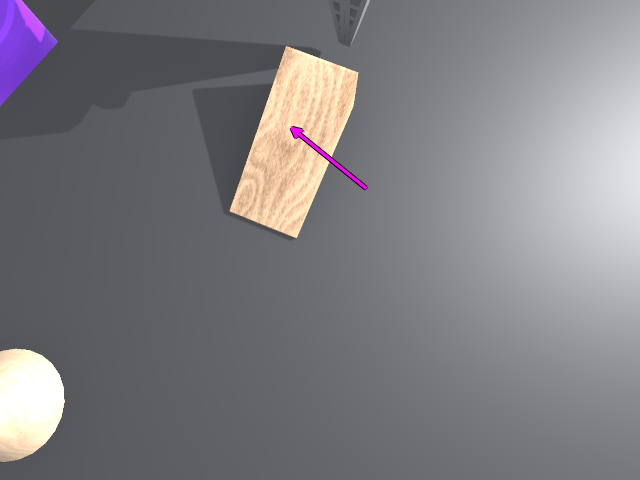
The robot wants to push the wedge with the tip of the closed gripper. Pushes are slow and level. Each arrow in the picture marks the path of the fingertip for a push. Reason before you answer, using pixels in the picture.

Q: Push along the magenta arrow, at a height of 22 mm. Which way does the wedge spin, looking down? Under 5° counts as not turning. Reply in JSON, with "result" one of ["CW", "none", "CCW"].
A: Center of mass: [301, 129]
Path: [365, 187] to [292, 128]
Looking along the push, its line passes 6 mm left of the center of mass.
Pushing on the left turns it clockwise.
Answer: {"result": "CW"}
